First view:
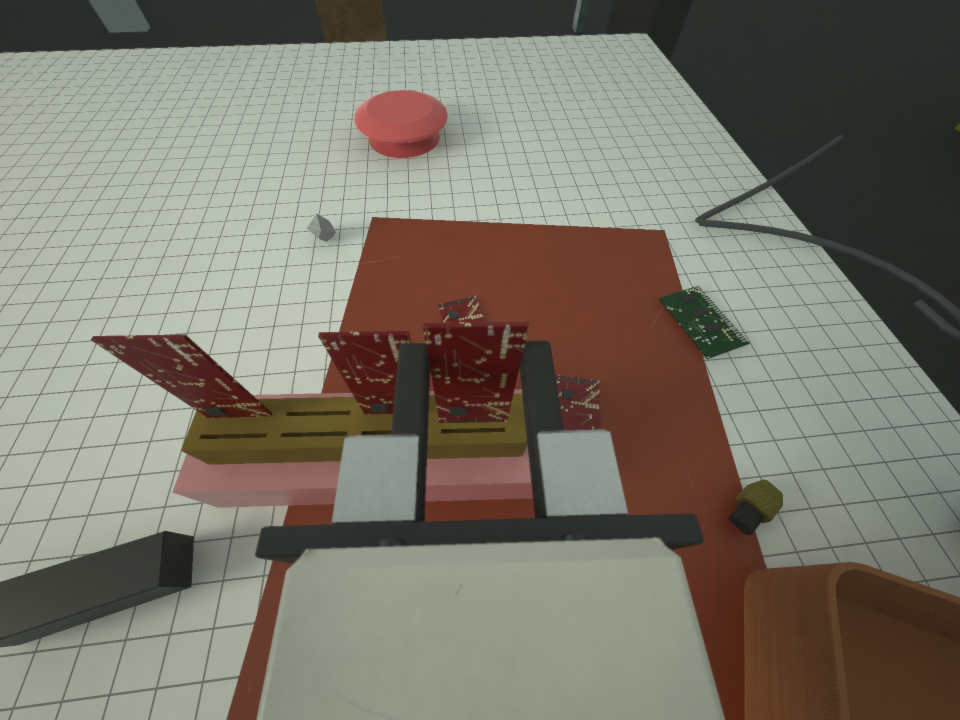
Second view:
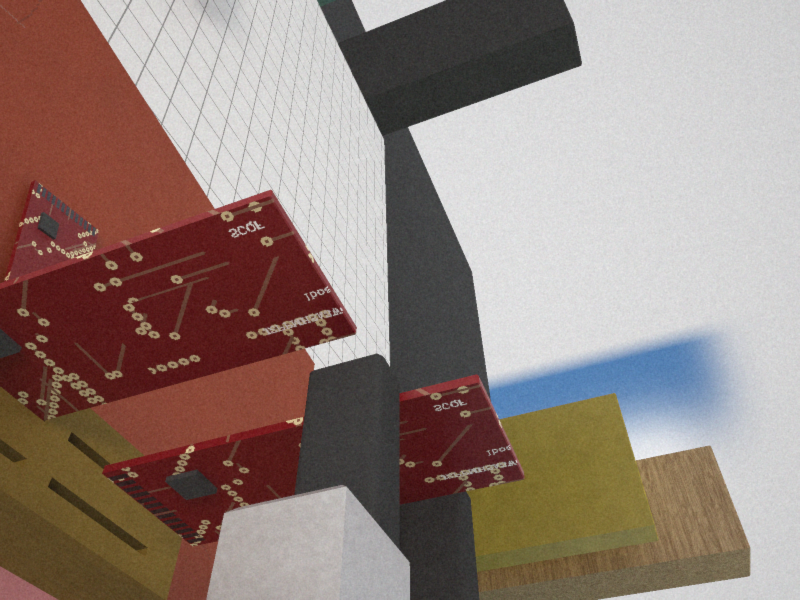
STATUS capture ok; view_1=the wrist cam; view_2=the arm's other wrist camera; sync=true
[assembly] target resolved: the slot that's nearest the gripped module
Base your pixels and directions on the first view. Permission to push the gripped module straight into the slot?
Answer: Yes. It's lined up and straight, so push it straight in.
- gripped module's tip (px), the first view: (473, 420)
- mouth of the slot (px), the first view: (473, 430)
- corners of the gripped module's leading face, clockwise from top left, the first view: (439, 419), (506, 418), (507, 422), (439, 423)
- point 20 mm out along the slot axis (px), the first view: (473, 412)
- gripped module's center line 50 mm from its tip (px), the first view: (475, 358)
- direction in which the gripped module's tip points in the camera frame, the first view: [-0.02, 0.52, 0.85]
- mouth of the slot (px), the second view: (101, 519)
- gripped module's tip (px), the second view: (150, 508)
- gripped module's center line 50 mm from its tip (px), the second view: (402, 453)
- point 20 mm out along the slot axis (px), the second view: (192, 499)
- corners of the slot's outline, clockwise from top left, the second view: (52, 477), (148, 547), (145, 557), (47, 487)
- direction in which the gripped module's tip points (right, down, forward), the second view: [-0.93, 0.26, 0.25]
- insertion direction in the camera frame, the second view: [-0.93, 0.27, 0.25]
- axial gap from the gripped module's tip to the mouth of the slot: 11.1 mm
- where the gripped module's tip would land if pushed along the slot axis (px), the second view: (101, 519)
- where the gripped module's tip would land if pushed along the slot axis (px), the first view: (473, 430)
